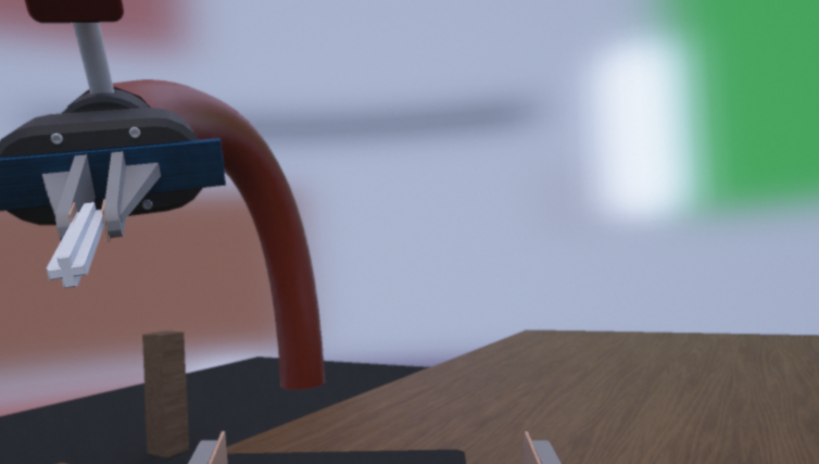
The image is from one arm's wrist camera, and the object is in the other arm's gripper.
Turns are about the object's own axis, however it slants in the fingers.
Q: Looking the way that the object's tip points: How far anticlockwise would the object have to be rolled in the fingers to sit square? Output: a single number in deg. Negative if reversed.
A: 0
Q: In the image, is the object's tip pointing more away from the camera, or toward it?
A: toward
